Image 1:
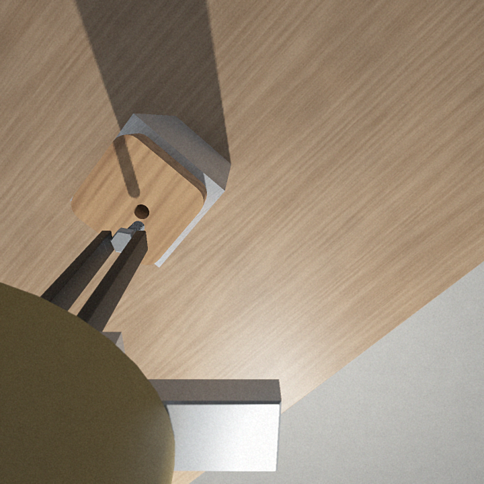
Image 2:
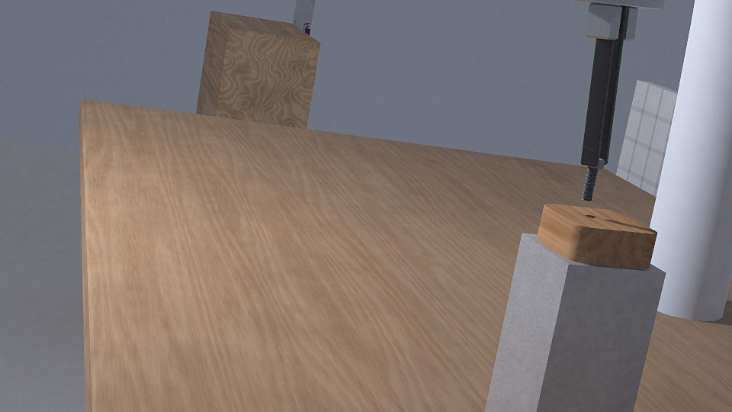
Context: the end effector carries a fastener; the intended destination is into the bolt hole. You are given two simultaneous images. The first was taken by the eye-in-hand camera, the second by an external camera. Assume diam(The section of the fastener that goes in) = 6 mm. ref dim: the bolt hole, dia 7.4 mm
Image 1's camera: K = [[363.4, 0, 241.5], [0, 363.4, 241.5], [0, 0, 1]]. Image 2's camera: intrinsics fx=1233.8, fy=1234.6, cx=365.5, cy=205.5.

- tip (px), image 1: (138, 226)
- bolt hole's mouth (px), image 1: (141, 211)
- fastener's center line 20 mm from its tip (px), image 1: (125, 240)
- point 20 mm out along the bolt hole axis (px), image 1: (129, 222)
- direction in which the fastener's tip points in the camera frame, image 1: [0.00, -0.32, 0.95]
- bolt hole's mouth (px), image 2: (591, 216)
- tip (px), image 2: (586, 200)
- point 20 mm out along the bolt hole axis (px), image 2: (599, 181)
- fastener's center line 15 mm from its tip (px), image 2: (592, 173)
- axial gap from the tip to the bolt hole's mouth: 8.1 mm
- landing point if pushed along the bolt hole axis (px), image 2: (583, 214)
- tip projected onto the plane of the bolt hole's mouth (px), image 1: (143, 222)
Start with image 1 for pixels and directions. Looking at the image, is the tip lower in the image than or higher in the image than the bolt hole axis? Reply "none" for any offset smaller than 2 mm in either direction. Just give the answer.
lower
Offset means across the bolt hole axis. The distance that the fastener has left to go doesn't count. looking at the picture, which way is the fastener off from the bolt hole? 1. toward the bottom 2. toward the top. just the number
1
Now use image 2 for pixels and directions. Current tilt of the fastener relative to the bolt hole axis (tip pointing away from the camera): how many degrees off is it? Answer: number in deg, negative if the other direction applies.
0.0
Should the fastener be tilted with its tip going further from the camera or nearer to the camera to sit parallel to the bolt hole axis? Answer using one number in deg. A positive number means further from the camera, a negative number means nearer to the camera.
0.0
